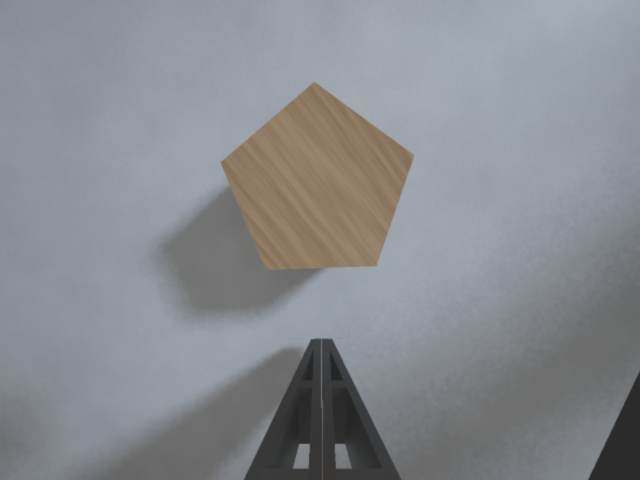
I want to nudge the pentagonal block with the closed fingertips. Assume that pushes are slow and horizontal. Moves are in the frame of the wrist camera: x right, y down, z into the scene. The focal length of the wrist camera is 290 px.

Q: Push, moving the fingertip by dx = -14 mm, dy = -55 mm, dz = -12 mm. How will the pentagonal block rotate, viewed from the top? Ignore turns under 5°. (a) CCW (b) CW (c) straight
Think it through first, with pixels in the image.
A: The push goes from (321, 356) to (282, 219).
In the image, it goes mostly up.
The center of mass is at (318, 188).
The push's line passes left of the center of mass.
Pushing up, left of the center of mass, turns it clockwise.
Answer: b
